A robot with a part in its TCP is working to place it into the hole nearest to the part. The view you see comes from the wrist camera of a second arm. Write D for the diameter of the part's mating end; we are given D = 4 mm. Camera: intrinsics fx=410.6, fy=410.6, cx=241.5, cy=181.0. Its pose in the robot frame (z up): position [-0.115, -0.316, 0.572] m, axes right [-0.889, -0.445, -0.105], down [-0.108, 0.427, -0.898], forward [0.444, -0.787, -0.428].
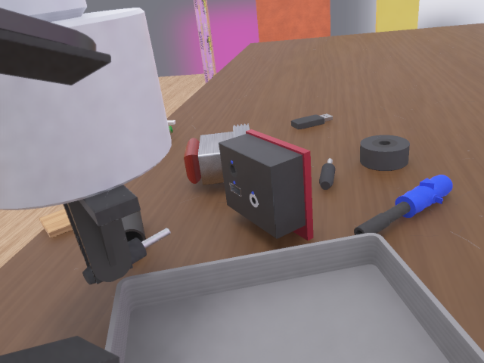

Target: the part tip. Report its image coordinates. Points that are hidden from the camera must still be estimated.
(168, 230)

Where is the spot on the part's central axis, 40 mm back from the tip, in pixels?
(101, 269)

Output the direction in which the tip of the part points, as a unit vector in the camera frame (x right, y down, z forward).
[0.71, -0.40, 0.59]

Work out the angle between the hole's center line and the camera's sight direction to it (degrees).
62°

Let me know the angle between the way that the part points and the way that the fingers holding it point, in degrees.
91°

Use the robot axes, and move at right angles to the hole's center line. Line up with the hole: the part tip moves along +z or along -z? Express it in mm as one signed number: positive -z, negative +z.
+2.9

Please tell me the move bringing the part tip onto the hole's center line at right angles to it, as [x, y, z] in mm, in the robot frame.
[0.0, 0.0, -2.9]

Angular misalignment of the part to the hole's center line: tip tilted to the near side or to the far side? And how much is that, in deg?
Far side, 8°

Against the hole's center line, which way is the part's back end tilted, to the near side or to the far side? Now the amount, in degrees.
Near side, 8°

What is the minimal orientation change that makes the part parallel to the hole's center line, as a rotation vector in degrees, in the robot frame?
[2, -1, -11]

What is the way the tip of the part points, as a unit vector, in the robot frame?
[-0.33, -0.94, 0.03]

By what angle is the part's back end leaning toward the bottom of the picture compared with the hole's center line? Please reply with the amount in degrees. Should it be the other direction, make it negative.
+7

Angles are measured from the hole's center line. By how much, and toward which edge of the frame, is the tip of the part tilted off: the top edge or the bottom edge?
7° toward the top edge

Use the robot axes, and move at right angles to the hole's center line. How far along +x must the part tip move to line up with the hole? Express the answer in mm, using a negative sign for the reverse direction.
0.0

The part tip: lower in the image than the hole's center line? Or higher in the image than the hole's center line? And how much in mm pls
Higher, 2.4 mm

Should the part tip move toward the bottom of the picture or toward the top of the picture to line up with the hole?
Down
